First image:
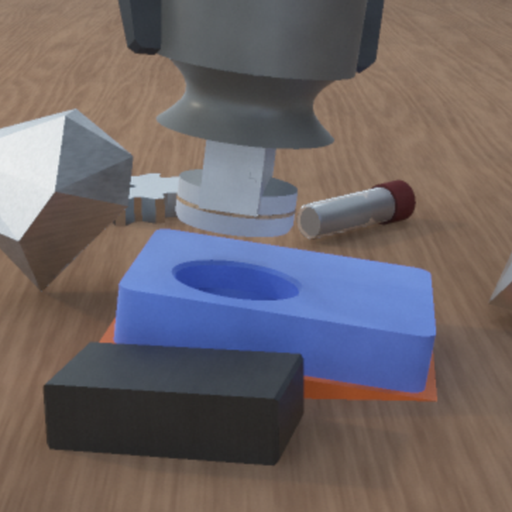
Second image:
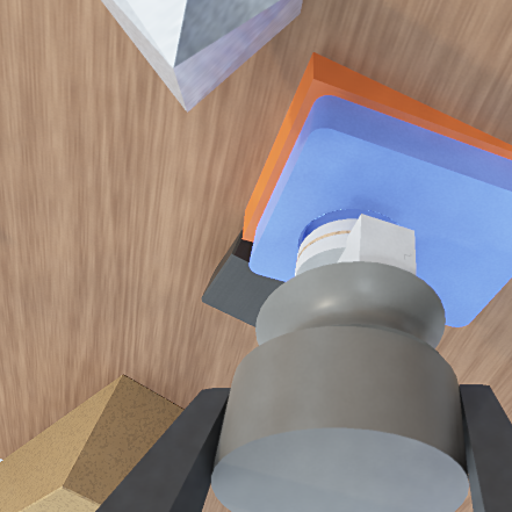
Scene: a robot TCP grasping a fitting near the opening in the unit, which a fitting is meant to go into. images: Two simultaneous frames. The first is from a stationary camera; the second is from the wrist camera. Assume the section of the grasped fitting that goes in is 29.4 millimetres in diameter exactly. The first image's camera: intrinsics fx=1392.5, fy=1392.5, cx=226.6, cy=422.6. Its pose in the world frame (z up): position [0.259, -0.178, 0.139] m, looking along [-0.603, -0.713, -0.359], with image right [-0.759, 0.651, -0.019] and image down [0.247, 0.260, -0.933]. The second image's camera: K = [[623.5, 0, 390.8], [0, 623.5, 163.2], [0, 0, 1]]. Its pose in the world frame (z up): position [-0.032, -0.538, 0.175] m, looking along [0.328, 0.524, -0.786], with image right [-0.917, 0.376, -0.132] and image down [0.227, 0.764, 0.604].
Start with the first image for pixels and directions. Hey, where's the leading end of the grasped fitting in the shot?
(233, 222)

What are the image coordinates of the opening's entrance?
(237, 279)

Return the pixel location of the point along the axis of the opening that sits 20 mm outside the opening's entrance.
(248, 199)

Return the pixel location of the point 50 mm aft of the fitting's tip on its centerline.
(260, 14)

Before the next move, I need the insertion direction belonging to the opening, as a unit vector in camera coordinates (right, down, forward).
[-0.13, 0.92, 0.37]

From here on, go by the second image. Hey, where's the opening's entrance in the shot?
(354, 248)

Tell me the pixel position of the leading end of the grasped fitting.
(354, 256)

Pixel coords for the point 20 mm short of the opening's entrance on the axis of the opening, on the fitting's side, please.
(351, 306)

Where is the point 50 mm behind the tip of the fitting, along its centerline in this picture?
(343, 442)

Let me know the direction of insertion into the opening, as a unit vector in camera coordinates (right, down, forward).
[0.00, -0.66, 0.75]

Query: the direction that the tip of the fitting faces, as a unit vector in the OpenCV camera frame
[0.00, -0.64, 0.77]

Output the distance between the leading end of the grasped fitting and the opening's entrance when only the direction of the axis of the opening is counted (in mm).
12 mm

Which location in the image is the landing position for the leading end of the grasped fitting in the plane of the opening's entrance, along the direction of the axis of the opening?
(355, 224)

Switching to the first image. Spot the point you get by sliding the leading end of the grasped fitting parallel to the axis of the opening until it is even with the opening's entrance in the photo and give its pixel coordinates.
(227, 267)

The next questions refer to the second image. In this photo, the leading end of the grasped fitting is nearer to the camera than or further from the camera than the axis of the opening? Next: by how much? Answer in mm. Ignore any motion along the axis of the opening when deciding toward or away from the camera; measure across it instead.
nearer, 10 mm

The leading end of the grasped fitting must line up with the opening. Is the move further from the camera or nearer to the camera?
further

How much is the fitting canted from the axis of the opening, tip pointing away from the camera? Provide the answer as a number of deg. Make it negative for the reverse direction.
1
